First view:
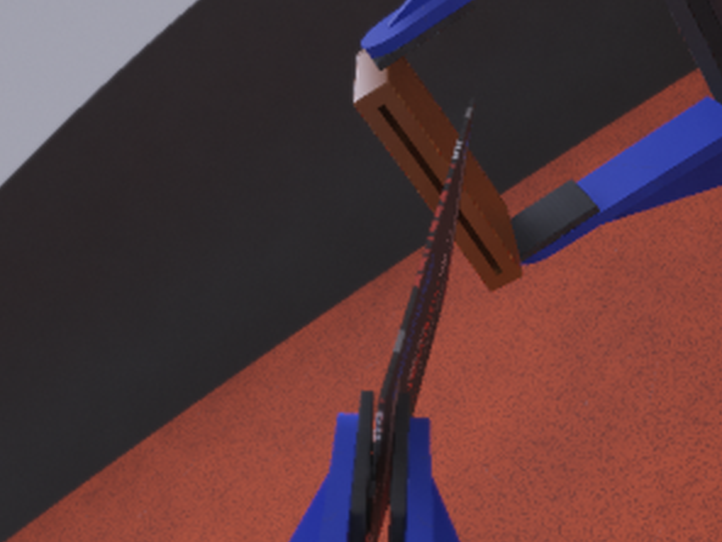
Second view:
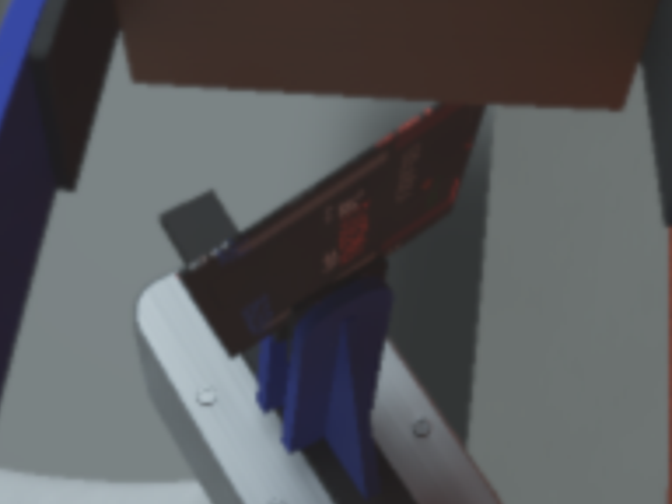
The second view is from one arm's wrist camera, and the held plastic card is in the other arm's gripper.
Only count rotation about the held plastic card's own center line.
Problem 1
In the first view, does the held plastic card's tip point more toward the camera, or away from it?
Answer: away
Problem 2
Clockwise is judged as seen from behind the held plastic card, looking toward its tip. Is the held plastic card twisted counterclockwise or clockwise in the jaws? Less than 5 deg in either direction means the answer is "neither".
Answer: neither
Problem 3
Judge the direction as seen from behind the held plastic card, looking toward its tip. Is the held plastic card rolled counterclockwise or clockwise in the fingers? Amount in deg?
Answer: 2 deg clockwise
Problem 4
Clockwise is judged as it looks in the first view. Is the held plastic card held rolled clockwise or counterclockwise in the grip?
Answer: clockwise
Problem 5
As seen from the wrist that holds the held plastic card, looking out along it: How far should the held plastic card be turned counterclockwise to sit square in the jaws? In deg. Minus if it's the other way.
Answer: 2
